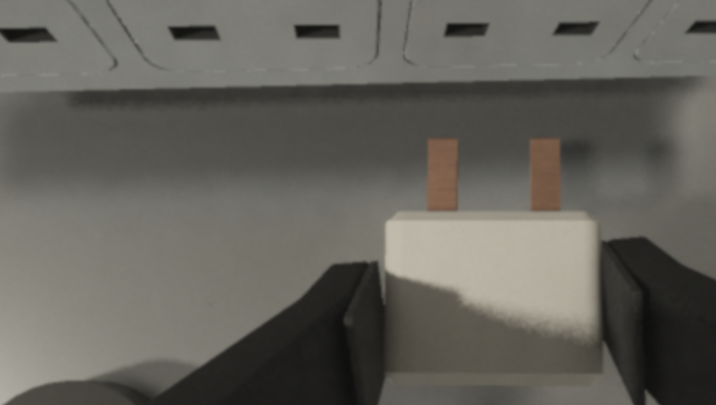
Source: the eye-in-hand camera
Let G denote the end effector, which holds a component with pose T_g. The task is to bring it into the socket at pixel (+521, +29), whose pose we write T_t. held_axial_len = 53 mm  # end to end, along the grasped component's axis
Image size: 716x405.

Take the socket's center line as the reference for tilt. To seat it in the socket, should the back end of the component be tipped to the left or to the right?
right
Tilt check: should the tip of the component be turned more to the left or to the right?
left
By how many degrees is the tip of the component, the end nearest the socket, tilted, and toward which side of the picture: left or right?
5° to the right
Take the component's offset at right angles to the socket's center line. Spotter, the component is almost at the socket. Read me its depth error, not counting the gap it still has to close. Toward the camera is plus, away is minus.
-18.4 mm
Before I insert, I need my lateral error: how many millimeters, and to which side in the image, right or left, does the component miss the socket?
7.8 mm, left
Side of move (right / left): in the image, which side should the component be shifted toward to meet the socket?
Right
